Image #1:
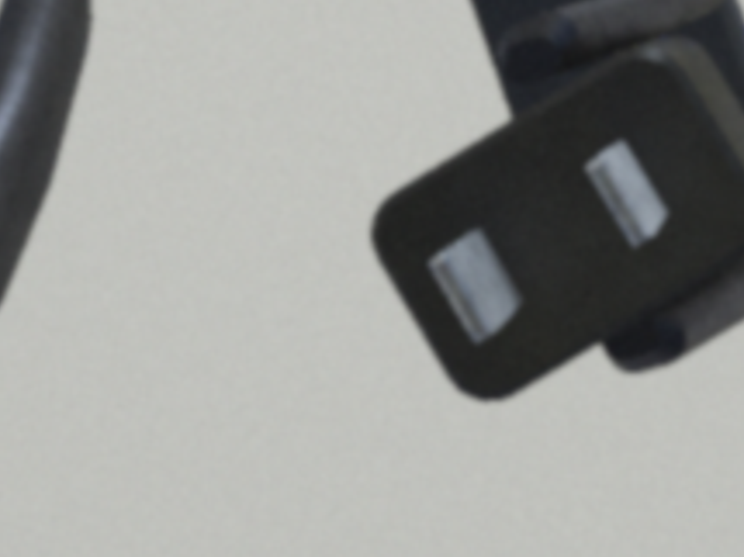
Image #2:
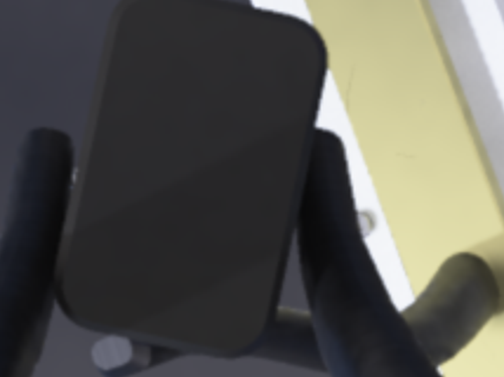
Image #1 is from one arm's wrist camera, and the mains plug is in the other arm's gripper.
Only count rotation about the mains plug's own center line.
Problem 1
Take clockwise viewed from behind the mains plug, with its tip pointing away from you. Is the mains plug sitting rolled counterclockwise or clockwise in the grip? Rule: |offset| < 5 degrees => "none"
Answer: clockwise

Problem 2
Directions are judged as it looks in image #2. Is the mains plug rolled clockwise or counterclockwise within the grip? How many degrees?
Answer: clockwise, 12 degrees

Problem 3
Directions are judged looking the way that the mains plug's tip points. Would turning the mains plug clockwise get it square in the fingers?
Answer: no
